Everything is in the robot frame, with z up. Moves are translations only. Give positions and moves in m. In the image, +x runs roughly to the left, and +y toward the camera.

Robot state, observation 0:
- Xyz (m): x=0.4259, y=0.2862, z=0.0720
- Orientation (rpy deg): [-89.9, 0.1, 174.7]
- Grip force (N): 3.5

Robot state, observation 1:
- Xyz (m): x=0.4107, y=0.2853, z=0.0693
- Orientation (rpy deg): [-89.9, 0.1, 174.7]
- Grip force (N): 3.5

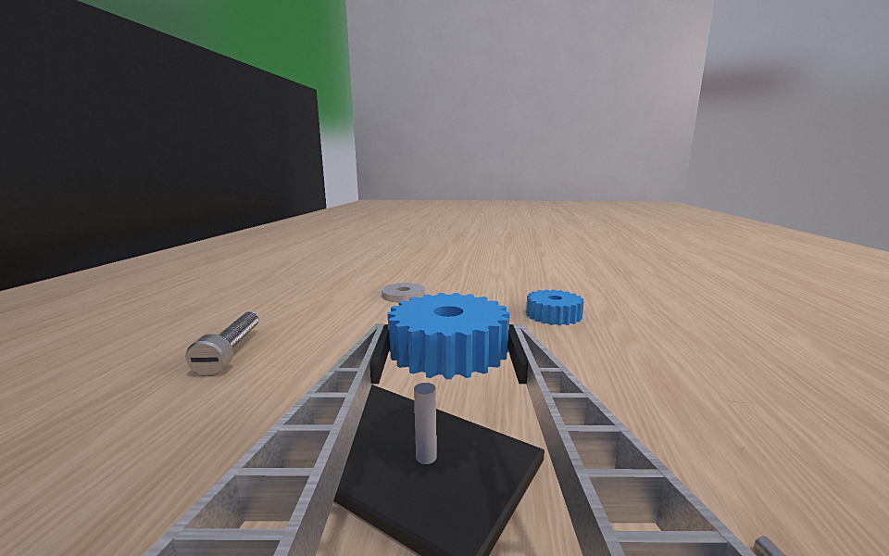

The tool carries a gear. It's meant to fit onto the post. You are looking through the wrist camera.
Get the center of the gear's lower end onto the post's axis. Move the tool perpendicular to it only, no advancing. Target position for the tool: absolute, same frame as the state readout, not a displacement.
x=0.4185, y=0.2873, z=0.0693

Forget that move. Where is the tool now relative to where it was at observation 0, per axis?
x=-0.0152, y=-0.0009, z=-0.0027

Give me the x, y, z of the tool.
x=0.4107, y=0.2853, z=0.0693
